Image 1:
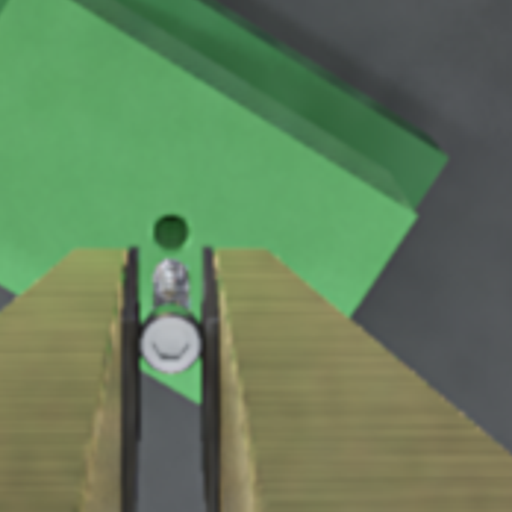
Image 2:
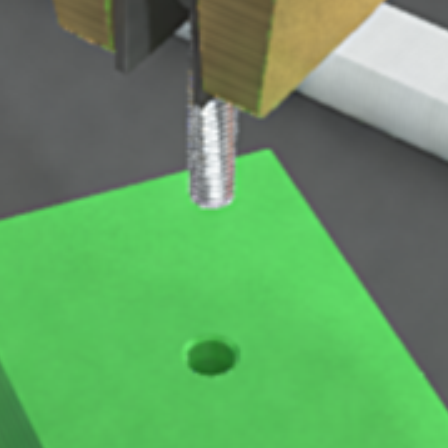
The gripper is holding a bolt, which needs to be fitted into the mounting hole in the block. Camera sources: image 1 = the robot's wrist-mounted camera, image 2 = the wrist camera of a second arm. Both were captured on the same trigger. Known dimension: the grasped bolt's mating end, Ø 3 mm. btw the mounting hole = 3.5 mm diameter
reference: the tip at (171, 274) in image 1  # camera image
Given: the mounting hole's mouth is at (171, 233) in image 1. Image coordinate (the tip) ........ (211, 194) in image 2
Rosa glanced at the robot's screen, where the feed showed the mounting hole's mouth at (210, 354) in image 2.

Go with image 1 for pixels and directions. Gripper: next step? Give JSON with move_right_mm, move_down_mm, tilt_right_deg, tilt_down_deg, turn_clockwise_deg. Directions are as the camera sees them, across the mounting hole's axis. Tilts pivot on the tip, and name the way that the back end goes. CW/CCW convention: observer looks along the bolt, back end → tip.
{"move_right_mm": 0.0, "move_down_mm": 0.2, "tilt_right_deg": 0, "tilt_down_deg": 0, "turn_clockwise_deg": 0}
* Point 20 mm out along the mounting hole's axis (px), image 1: (171, 296)
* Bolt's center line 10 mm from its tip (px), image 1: (170, 310)
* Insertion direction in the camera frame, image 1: [0.00, -0.16, 0.99]
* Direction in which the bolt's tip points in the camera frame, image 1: [0.00, -0.16, 0.99]
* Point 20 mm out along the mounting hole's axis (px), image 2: (214, 128)
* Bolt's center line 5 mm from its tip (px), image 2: (212, 134)
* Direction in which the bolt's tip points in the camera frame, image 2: [-0.03, 0.73, 0.69]
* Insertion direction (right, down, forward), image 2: [-0.03, 0.73, 0.68]
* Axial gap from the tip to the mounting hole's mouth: 14.7 mm
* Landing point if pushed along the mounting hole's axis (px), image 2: (209, 356)
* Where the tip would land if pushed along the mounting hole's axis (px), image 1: (171, 230)
